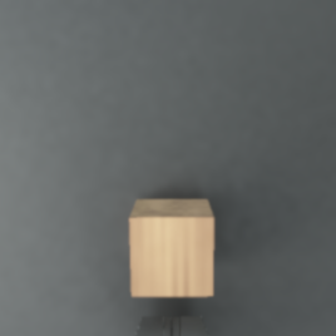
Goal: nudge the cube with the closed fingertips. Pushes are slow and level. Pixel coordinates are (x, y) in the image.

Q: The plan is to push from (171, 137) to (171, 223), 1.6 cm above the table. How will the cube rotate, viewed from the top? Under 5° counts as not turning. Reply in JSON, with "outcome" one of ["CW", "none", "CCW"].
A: {"outcome": "none"}
